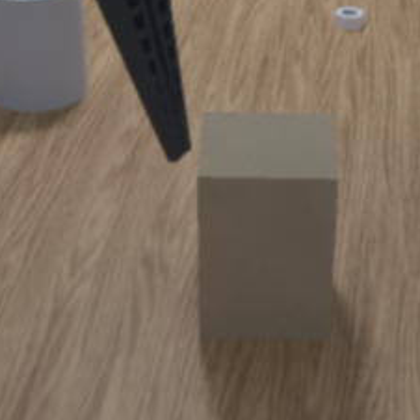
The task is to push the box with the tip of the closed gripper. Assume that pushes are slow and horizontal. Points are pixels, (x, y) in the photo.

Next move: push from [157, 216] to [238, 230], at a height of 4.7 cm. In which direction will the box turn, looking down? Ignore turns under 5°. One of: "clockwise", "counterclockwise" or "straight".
counterclockwise
